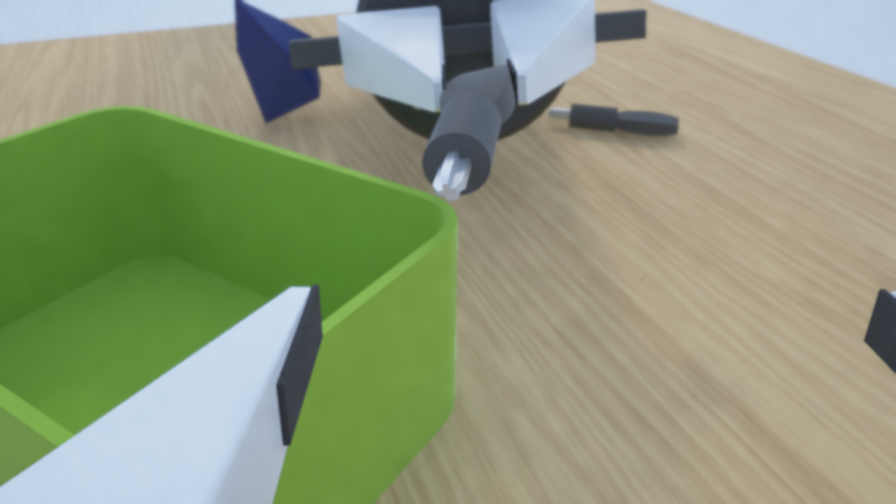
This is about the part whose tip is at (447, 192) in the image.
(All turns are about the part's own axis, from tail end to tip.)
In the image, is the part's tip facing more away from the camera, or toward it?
toward
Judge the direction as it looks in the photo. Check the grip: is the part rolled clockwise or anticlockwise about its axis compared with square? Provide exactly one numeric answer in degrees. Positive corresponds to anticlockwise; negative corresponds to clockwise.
11
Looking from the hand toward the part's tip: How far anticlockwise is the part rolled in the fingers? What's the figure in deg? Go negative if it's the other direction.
-11
